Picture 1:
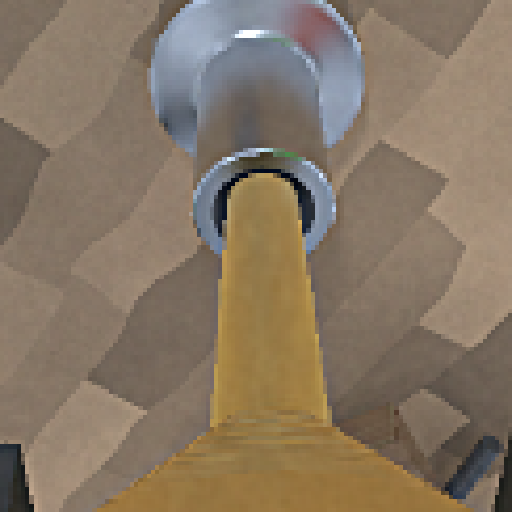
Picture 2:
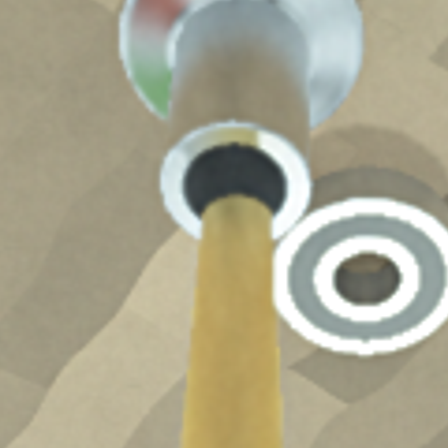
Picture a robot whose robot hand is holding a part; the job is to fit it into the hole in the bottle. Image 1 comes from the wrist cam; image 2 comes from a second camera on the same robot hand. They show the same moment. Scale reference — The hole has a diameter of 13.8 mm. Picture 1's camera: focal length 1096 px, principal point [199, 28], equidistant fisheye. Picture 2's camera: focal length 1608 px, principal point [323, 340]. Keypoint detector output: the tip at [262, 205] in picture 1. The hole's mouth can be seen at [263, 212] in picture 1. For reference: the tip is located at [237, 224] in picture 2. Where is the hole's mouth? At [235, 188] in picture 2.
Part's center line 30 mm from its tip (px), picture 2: [233, 392]
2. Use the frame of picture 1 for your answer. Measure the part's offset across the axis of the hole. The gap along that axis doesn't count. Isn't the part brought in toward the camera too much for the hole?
Yes
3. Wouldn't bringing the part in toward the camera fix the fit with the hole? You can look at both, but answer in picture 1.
No
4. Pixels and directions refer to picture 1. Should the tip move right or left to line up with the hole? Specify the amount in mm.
0 mm
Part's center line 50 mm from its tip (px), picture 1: [271, 473]
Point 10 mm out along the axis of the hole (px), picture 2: [233, 234]
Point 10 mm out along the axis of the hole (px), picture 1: [265, 256]
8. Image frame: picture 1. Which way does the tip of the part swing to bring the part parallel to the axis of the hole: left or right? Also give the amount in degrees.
Left, 0.2 deg
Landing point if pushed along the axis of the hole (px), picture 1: [261, 191]
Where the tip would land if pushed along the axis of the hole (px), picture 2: [238, 210]
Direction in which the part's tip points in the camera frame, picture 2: [-0.02, -0.69, 0.73]
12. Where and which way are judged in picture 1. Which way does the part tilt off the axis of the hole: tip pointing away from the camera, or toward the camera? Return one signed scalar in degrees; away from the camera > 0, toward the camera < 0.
+4.1
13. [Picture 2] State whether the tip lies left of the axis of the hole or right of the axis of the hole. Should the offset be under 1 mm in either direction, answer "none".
none
